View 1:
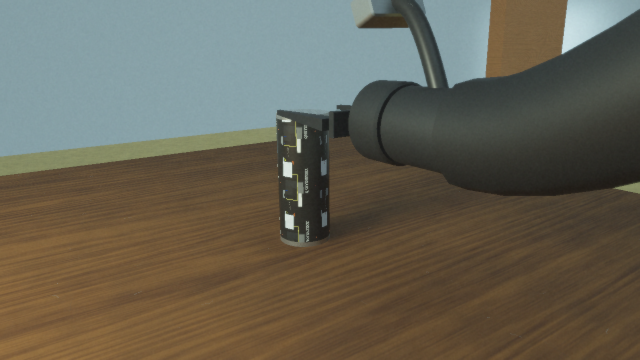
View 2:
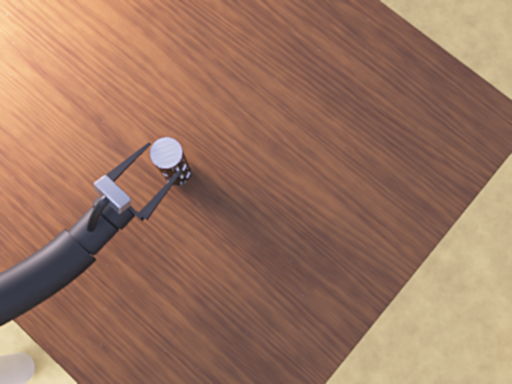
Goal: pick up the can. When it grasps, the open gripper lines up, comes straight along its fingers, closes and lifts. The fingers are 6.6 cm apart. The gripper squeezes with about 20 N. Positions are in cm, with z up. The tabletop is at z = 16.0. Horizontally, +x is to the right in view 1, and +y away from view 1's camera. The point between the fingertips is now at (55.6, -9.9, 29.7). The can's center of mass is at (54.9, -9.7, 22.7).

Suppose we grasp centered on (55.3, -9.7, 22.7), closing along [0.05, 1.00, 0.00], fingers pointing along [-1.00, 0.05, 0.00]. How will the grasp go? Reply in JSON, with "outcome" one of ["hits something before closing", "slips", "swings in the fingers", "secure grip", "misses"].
{"outcome": "secure grip"}
